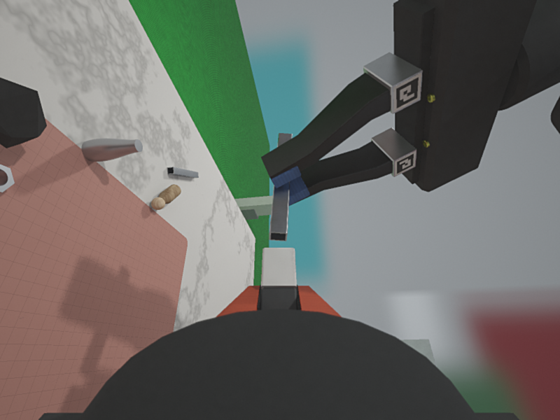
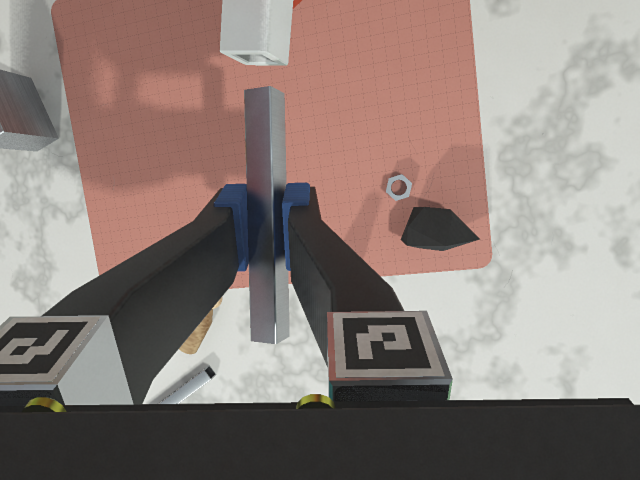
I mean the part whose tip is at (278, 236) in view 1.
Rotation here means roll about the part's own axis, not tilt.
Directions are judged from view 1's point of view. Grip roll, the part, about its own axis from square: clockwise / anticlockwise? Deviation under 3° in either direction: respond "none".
clockwise

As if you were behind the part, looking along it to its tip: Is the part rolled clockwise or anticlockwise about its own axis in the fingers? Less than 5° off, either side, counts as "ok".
anticlockwise
